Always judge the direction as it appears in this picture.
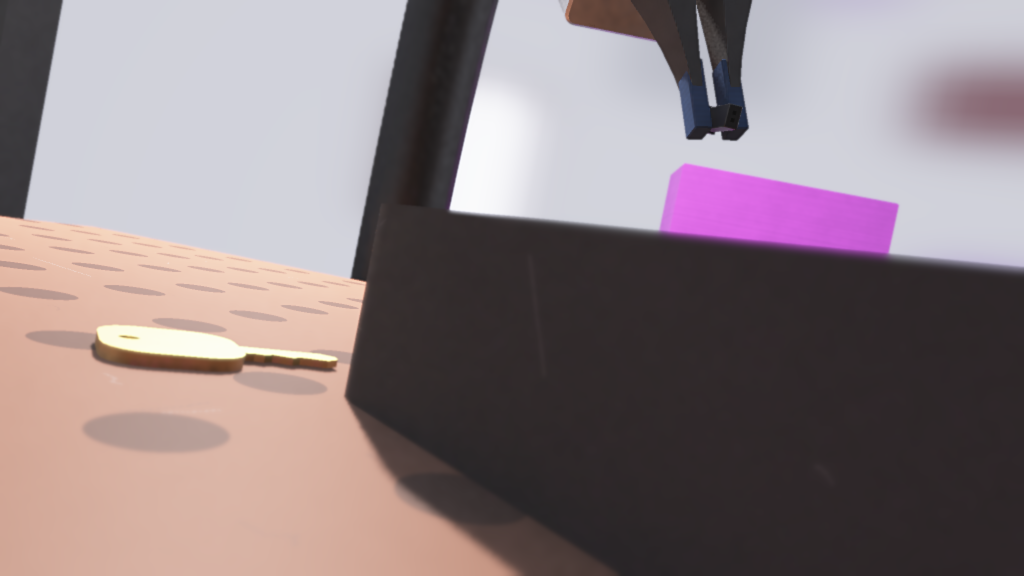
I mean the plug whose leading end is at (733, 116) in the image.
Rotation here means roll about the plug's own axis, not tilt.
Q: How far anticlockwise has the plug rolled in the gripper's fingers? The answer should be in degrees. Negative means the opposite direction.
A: -12

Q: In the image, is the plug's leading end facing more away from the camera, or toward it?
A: toward
